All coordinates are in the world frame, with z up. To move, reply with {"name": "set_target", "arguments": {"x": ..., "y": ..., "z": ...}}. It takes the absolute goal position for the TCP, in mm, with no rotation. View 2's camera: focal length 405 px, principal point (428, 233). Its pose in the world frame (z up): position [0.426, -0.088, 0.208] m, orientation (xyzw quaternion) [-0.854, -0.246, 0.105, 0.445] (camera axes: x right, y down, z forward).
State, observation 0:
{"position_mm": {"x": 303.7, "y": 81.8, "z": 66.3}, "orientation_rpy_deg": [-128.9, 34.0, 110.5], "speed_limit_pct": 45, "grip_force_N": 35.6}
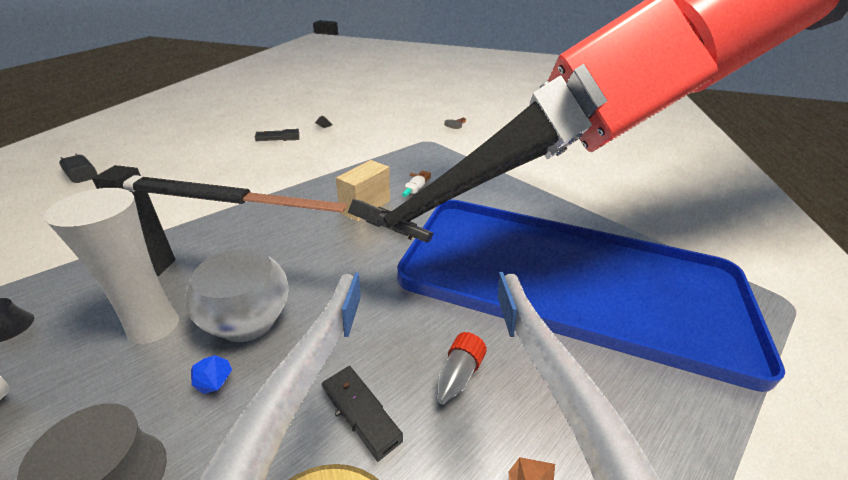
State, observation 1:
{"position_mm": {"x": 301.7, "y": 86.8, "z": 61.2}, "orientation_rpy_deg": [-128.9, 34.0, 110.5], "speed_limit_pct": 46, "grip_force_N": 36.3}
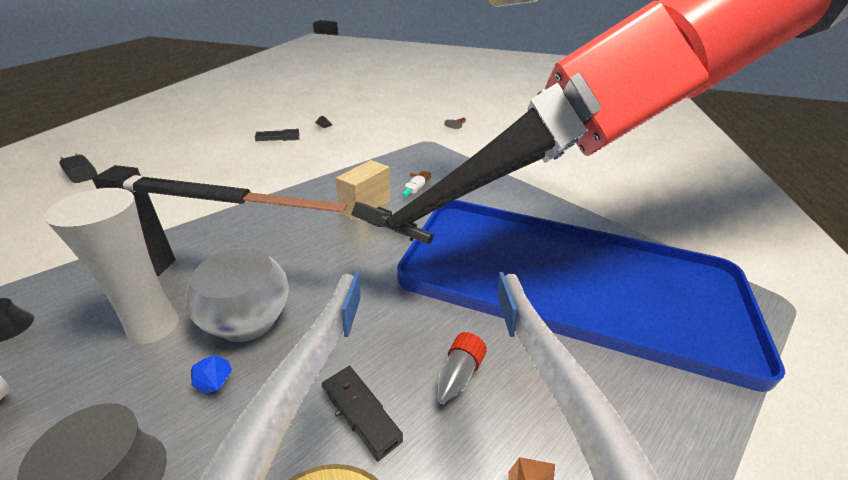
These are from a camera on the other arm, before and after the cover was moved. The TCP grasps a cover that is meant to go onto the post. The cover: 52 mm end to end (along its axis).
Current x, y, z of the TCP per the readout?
{"x": 301.7, "y": 86.8, "z": 61.2}

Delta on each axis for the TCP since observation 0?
{"x": -2.0, "y": 5.0, "z": -5.1}
